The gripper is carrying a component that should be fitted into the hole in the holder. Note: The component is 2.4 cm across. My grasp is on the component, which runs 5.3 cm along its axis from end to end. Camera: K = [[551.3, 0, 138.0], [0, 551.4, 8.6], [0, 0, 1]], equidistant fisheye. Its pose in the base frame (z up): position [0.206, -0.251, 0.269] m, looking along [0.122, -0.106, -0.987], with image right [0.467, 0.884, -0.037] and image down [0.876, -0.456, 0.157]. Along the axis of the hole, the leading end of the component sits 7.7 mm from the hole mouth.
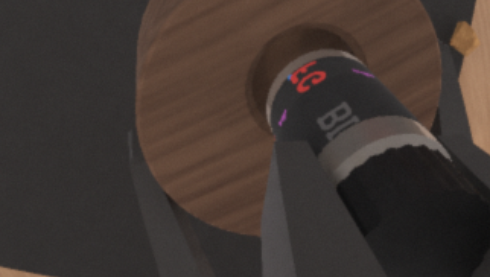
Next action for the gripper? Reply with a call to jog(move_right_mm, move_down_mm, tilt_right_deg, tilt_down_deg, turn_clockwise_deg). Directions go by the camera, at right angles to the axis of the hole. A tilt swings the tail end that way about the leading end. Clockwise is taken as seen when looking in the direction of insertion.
jog(0.0, 0.0, 0, 0, 0)

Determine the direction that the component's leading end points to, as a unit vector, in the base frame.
[-0.11, 0.03, -0.99]

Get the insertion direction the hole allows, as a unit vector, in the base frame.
[-0.11, 0.03, -0.99]
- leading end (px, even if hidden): [318, 98]
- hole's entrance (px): [308, 84]
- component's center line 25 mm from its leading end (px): [358, 158]
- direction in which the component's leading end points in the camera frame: [0.01, -0.27, 0.96]
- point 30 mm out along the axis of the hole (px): [353, 150]
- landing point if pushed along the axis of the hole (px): [308, 84]
